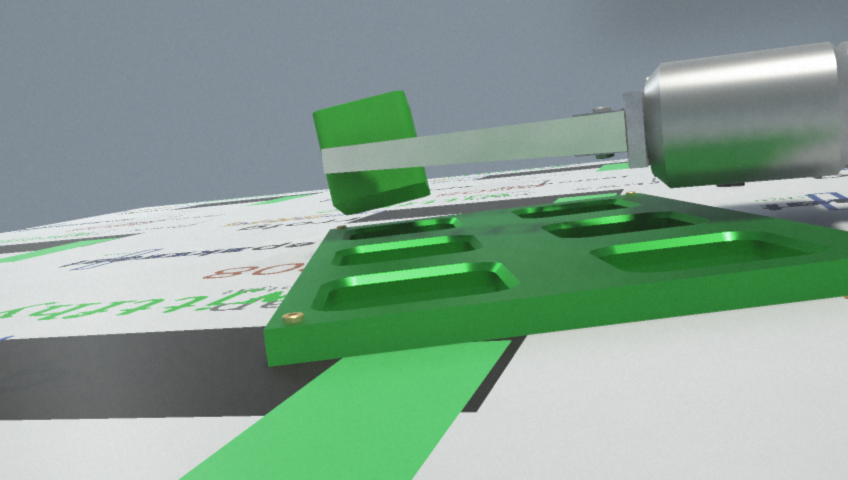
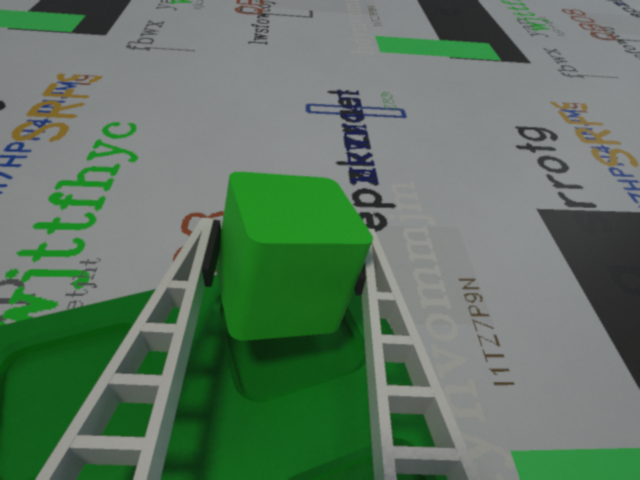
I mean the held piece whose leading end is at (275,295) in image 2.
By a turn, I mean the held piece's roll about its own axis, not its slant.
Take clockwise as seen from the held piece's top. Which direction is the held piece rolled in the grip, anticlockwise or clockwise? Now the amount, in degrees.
Anticlockwise, 18°
